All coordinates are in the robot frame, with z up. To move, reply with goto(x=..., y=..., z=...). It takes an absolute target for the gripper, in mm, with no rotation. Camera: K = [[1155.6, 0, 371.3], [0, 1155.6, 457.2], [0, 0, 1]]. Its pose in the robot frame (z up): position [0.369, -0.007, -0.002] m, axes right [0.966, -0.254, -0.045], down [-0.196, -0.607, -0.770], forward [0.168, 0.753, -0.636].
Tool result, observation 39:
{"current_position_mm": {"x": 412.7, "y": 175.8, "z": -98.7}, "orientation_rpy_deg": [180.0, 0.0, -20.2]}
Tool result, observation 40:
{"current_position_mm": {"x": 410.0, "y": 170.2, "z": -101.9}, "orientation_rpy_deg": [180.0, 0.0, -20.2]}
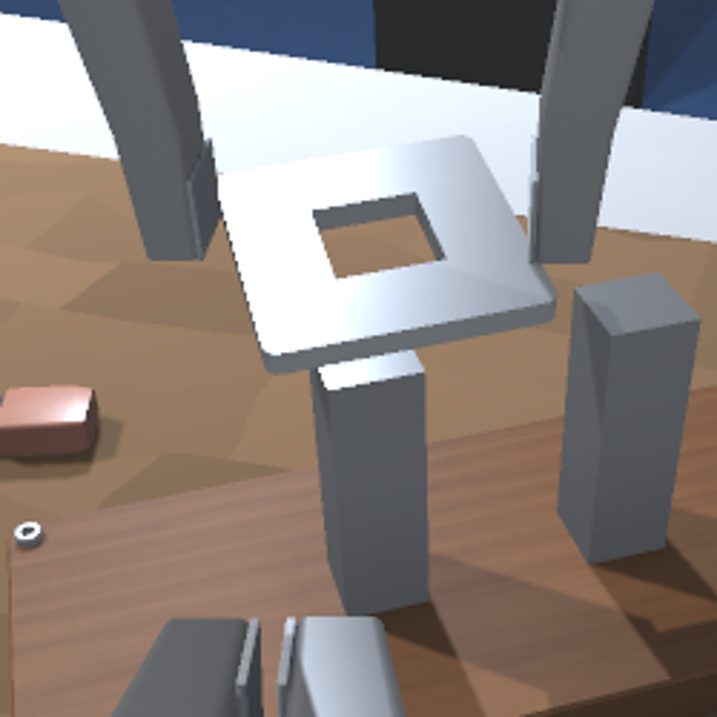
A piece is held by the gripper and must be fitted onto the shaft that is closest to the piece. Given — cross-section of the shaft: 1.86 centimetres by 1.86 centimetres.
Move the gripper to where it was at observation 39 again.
goto(x=412.7, y=175.8, z=-98.7)
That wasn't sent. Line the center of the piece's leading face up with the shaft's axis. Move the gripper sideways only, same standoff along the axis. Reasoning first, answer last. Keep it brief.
Now at {"x": 410.0, "y": 170.2, "z": -101.9}
Move by {"x": -2.9, "y": 2.5, "z": 0.0}
x: 410.0 - 2.9 = 407.1
y: 170.2 + 2.5 = 172.7
z: -101.9 + 0.0 = -101.9
=> goto(x=407.1, y=172.7, z=-101.9)
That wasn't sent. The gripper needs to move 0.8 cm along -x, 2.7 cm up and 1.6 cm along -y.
goto(x=402.0, y=154.2, z=-74.9)
